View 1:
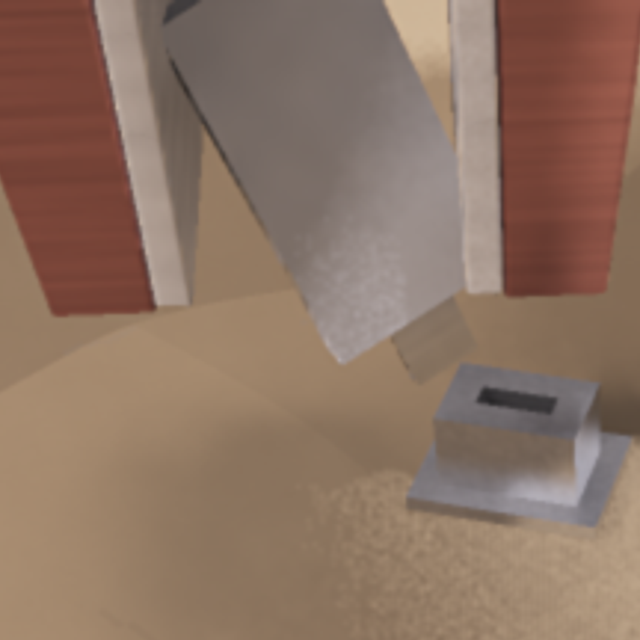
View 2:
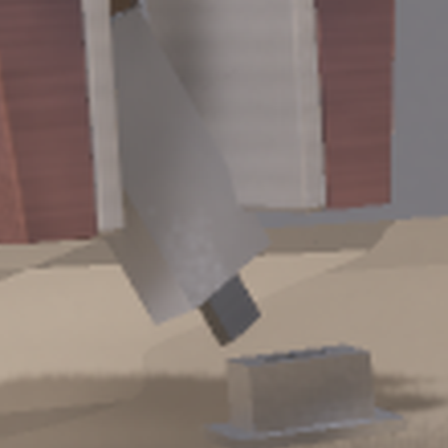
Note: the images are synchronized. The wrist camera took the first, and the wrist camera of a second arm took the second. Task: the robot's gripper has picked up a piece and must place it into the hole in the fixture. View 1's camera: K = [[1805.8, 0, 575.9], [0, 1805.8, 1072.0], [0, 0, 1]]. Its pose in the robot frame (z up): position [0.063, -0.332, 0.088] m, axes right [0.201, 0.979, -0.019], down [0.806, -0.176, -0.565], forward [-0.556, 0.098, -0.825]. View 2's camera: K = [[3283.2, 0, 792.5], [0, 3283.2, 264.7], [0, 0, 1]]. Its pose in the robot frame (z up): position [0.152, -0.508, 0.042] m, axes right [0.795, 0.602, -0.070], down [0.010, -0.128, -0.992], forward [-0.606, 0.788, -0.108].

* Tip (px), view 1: (446, 364)
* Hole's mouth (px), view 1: (516, 400)
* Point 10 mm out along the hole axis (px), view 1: (510, 272)
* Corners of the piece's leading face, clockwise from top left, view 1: (413, 381), (473, 342), (479, 348), (418, 386)
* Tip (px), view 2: (241, 331)
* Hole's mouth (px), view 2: (297, 355)
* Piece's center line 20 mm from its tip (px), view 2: (123, 124)
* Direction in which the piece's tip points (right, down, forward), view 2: [0.45, 0.86, 0.25]
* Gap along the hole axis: 2.7 mm
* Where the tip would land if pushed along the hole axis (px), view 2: (244, 363)
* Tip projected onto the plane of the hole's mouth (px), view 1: (448, 397)
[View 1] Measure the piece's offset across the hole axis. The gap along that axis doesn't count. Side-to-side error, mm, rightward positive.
-4.9 mm
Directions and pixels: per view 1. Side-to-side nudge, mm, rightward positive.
4.9 mm
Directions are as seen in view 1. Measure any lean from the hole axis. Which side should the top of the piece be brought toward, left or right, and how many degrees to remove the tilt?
Right, 22°
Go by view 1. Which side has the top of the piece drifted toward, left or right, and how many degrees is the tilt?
Left, 22°
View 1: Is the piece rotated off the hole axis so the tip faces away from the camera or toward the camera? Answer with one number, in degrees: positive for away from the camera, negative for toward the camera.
-10
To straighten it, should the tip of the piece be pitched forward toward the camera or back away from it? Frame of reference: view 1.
The tip should be pitched back away from the camera.
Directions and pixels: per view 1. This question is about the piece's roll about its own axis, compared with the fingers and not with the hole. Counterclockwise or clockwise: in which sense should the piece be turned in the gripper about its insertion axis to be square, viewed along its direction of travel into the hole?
Clockwise
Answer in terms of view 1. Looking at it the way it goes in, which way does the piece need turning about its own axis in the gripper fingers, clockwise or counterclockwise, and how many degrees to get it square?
17° clockwise
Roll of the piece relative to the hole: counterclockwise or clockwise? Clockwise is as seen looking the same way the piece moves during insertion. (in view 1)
Counterclockwise
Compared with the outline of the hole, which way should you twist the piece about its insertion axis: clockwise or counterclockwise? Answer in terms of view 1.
Twist it clockwise.
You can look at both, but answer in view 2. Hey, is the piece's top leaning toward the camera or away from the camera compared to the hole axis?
Toward
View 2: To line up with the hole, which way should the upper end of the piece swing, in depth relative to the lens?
Away from the lens
